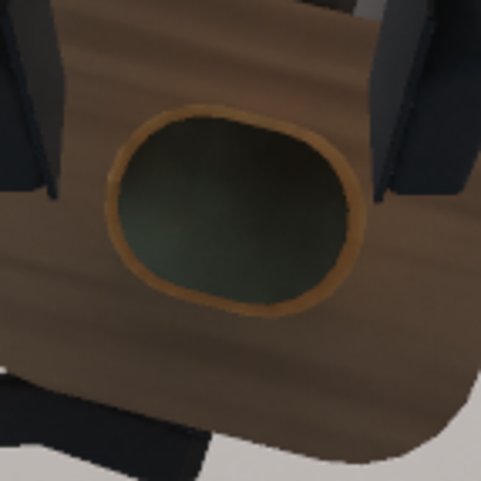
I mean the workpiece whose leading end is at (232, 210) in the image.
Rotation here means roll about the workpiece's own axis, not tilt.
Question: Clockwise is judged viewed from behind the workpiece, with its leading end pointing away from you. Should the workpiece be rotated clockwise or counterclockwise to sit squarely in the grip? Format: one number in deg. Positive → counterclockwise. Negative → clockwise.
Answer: +4
